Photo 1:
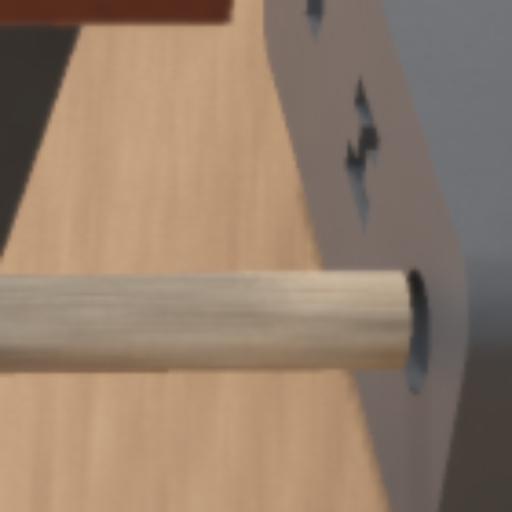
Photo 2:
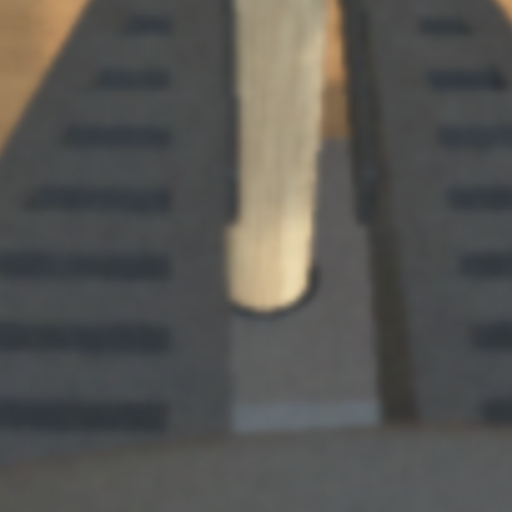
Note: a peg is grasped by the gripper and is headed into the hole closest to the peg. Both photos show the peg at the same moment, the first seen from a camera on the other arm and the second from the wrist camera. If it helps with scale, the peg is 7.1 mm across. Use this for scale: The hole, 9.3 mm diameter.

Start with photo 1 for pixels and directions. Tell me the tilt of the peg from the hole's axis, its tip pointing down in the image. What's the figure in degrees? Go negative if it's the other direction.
0
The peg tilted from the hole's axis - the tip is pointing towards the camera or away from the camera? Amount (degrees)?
0°
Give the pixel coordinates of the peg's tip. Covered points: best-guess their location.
(399, 320)
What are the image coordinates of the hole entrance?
(415, 331)
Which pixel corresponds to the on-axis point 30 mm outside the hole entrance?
(4, 336)
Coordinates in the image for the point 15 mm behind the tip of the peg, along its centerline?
(196, 322)
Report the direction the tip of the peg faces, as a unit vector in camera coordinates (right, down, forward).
[0.98, 0.00, 0.22]
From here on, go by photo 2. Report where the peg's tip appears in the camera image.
(262, 274)
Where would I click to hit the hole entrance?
(261, 275)
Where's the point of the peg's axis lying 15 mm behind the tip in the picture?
(270, 143)
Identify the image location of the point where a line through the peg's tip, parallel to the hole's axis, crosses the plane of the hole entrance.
(261, 285)
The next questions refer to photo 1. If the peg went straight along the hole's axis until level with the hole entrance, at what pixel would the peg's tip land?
(417, 320)
